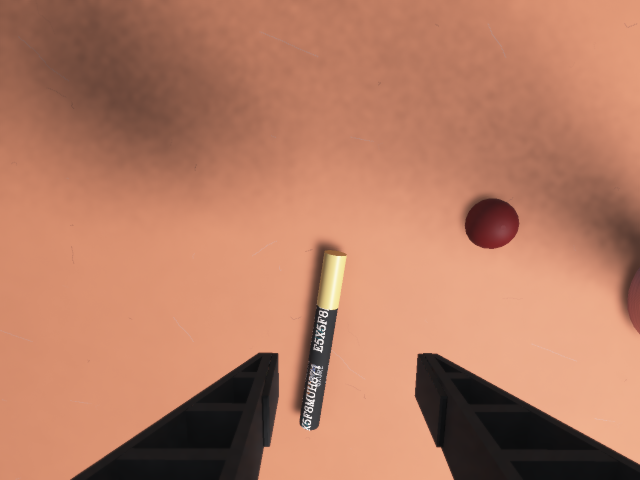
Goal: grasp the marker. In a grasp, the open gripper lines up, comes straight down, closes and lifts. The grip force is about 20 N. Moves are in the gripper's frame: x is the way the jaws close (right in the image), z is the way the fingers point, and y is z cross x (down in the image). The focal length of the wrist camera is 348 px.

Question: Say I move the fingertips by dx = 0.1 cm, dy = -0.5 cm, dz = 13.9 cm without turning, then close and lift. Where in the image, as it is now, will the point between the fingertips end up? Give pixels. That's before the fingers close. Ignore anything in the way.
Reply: (333, 257)

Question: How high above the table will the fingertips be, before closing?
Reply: 0.6 cm

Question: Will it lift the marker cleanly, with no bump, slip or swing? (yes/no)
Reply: yes

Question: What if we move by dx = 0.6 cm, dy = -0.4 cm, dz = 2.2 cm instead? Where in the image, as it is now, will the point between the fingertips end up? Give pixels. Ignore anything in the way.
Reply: (358, 332)

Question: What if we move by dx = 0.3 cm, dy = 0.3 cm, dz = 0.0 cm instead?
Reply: (354, 381)

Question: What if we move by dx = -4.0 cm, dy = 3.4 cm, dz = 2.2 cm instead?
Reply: (245, 417)
